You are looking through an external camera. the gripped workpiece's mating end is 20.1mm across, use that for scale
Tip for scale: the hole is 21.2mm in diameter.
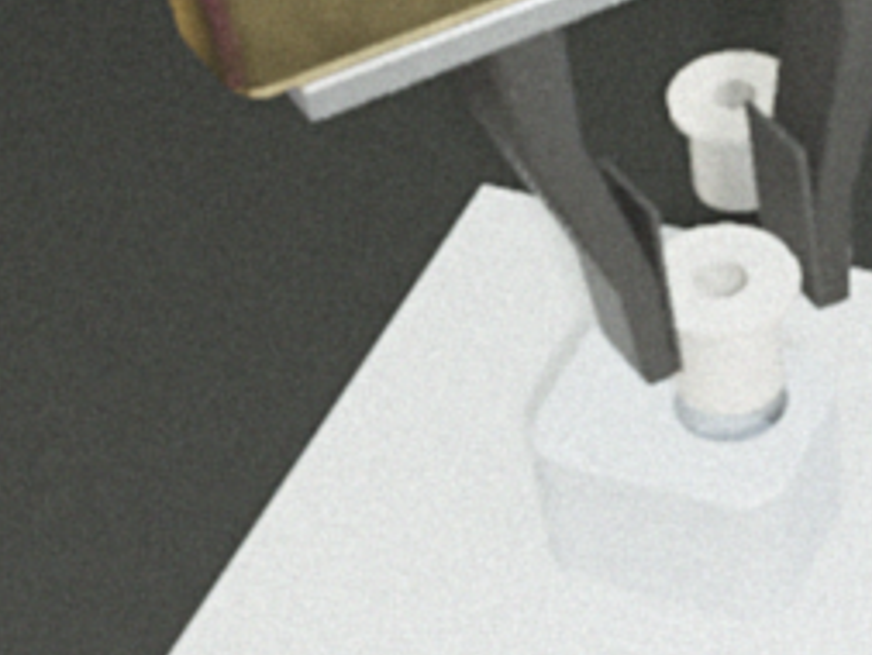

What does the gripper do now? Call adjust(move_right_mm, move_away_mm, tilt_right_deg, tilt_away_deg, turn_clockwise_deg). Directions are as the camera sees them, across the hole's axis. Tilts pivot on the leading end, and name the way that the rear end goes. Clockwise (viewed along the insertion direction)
adjust(-0.3, 0.0, 0, 0, 0)
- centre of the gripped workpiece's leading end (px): (729, 374)
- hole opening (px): (730, 400)
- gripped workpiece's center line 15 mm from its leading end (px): (724, 313)
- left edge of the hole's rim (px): (672, 406)
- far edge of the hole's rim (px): (726, 360)
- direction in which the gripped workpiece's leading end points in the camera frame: [0.03, 0.67, 0.74]
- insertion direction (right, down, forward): [0.03, 0.67, 0.74]
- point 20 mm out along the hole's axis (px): (723, 321)
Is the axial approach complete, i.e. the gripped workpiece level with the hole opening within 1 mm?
no
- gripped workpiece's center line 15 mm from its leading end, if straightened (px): (724, 313)
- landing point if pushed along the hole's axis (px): (732, 400)
